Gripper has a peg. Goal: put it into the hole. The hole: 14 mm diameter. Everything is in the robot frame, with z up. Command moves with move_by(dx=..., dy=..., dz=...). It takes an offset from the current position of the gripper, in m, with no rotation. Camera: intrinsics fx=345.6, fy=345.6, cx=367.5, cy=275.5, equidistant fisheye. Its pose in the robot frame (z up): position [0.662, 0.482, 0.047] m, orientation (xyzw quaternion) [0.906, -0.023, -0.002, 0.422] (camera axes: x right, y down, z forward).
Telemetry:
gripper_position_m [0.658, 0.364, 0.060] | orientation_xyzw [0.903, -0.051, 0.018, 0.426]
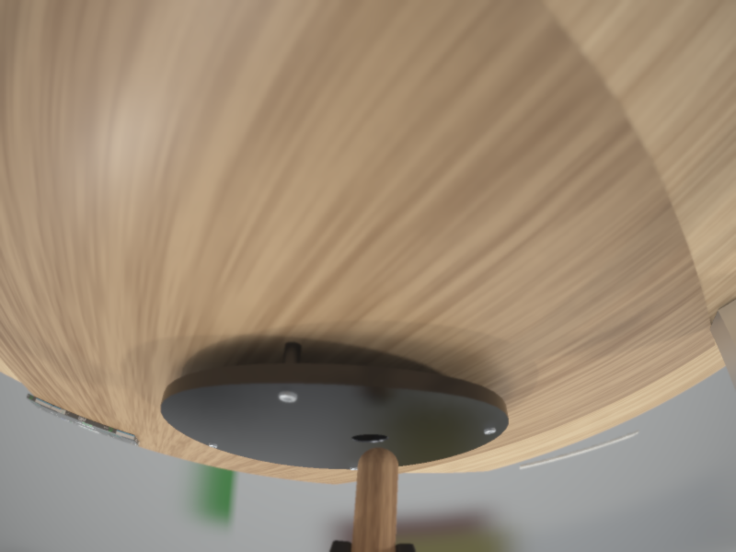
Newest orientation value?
[0.903, -0.051, 0.018, 0.426]
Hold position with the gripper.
move_by(dx=0.000, dy=0.000, dz=0.000)
